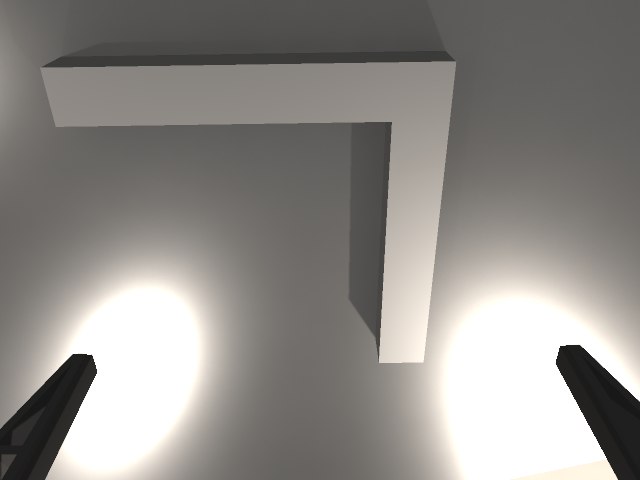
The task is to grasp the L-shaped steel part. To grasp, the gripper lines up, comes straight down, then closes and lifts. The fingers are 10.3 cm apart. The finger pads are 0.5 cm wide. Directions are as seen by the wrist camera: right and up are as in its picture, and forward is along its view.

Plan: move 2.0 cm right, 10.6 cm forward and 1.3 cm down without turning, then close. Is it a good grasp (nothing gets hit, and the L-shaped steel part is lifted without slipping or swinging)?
No
